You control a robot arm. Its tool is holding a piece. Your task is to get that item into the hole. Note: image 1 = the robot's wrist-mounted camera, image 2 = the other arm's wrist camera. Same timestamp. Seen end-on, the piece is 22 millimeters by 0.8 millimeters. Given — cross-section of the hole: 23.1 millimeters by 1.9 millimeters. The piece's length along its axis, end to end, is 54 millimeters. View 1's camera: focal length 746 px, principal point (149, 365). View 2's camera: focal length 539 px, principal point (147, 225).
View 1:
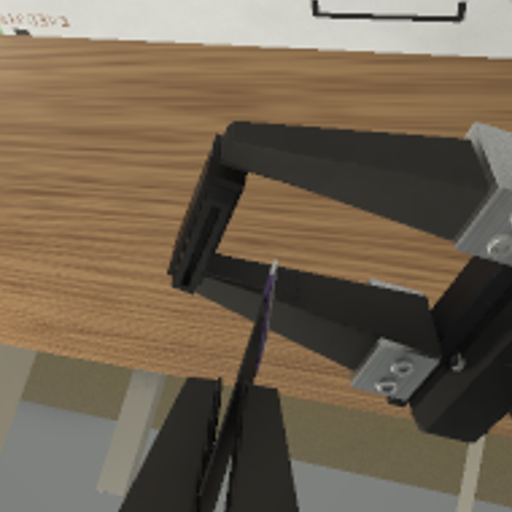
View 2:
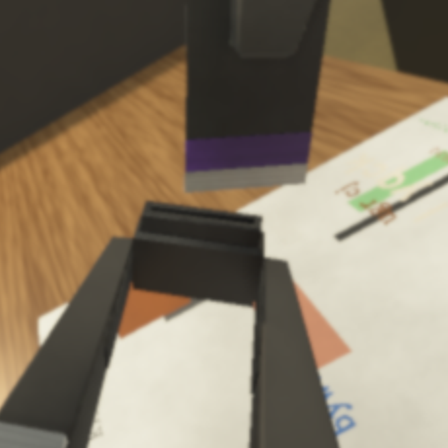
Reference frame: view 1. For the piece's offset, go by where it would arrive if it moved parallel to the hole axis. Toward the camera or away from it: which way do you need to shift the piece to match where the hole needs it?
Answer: Away
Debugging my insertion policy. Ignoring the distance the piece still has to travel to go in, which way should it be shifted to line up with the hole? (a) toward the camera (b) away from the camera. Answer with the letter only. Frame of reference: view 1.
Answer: b
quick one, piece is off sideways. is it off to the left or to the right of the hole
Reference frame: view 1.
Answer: to the right
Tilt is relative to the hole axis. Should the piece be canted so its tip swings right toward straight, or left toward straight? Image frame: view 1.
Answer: Left
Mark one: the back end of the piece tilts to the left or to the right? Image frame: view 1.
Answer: left
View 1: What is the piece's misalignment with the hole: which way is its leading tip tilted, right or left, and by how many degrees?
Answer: Right, 7 degrees
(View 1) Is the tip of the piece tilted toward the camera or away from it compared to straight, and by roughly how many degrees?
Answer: Toward the camera, 3°
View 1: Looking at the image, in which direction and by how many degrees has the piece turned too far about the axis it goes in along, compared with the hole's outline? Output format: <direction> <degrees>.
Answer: counterclockwise 16
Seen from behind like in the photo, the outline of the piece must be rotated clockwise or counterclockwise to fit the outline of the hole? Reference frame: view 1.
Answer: clockwise
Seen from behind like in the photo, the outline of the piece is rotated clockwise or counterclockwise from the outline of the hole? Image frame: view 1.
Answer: counterclockwise
